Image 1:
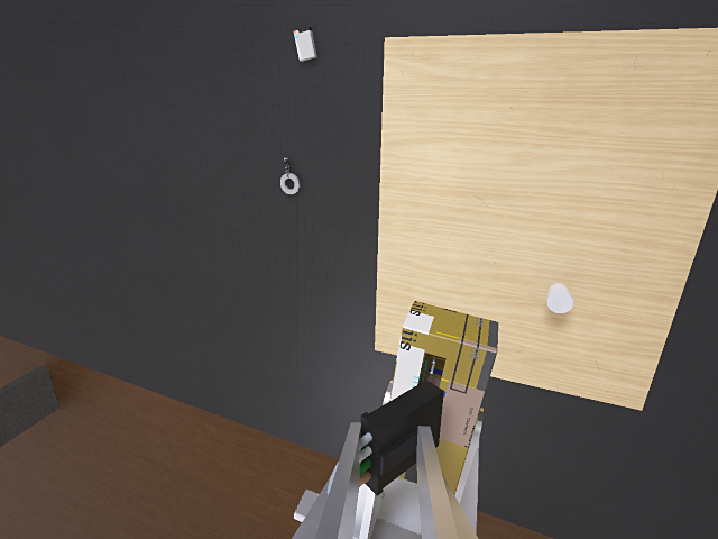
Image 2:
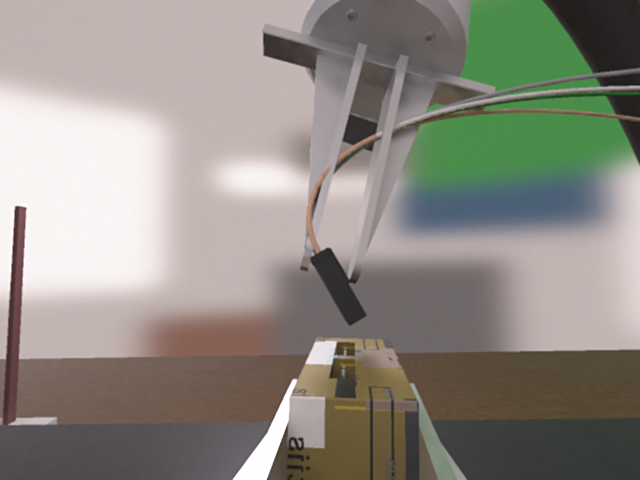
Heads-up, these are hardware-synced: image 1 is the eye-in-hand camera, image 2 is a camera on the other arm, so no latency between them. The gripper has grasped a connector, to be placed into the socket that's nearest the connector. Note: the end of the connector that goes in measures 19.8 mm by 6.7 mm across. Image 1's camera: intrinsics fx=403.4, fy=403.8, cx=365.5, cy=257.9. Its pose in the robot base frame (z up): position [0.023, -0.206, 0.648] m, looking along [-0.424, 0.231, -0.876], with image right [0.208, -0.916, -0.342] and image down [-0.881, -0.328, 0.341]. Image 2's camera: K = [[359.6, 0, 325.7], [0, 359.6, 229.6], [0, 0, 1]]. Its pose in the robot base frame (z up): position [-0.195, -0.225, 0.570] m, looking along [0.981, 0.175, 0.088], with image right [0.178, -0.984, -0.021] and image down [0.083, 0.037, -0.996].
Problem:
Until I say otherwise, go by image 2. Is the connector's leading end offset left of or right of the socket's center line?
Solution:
Right

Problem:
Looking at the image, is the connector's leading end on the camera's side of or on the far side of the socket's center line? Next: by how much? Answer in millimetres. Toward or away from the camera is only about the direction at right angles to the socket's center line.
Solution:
Camera's side, 2.2 mm

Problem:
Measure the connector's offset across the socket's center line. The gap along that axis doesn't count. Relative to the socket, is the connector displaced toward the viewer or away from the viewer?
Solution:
Toward the viewer

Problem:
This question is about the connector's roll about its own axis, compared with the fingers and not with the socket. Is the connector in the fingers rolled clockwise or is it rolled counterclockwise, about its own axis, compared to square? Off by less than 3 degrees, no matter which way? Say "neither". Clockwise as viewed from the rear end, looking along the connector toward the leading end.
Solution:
neither

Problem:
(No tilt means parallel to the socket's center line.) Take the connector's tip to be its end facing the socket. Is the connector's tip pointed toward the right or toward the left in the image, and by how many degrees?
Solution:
Toward the right, 31°

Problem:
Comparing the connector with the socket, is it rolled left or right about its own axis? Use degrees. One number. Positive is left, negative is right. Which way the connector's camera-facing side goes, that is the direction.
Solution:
-7
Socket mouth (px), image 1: [429, 380]
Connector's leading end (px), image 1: [433, 412]
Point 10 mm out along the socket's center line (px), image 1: [423, 400]
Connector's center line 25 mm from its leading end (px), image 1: [371, 454]
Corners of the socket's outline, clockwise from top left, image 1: [424, 352], [446, 358], [434, 407], [414, 401]
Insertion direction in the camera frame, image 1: [0.31, -0.35, 0.88]
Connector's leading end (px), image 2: [354, 317]
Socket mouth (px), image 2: [345, 348]
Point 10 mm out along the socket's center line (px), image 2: [345, 319]
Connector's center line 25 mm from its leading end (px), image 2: [319, 256]
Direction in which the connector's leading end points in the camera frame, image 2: [0.50, 0.86, -0.10]
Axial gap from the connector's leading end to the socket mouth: 11.1 mm
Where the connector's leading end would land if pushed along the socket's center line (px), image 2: [354, 350]
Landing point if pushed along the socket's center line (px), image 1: [438, 389]
